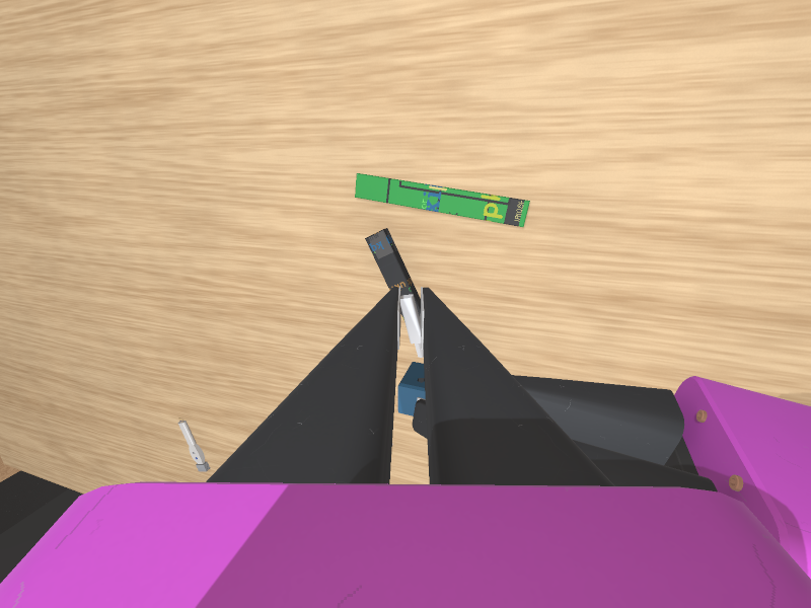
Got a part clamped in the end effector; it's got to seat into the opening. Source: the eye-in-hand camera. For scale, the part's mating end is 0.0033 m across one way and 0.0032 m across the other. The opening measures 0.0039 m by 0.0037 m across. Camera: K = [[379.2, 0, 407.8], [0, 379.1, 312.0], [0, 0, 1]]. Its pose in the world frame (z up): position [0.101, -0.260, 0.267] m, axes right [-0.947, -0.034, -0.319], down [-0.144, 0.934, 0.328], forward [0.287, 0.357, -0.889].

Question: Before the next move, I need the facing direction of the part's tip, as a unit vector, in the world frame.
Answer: [-0.25, 0.96, -0.12]
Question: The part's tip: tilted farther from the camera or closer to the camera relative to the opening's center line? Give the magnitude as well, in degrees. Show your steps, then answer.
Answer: If it were straight, the part would be seen about 57° from end-on
It's seen about 61° from end-on
Its tail end leans 61 - 57 = 4° farther from the camera, so its tip points closer to the camera
=> closer, 4°
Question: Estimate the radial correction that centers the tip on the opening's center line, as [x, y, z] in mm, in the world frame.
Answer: [-0.6, 0.2, 2.0]
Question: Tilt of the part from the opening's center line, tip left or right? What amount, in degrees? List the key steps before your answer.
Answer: Tip at (421, 355)
20 mm back along its center line: (410, 314)
If it were straight, that would be at (422, 314)
The difference has a component of 12.1 px left
At about 2.44 px/mm, that's 12.1 / 2.44 = 5.0 mm
Its tail end leans asin(5.0 / 20) = 14° that way, so its tip points right
=> right, 14°
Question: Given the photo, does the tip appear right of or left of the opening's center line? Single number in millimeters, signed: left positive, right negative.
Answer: 0.0
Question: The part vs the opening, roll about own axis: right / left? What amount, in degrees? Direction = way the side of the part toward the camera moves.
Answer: Hard to tell from this view: probably between 23° left and 29° right. I'd look again from closer, or from another side.
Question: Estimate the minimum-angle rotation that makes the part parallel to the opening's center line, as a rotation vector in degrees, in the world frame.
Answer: [1, -1, -14]
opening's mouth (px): (421, 380)
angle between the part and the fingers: 93°
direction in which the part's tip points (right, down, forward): [0.24, 0.90, 0.37]
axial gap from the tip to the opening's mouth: 11.2 mm
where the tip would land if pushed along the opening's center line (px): (421, 377)
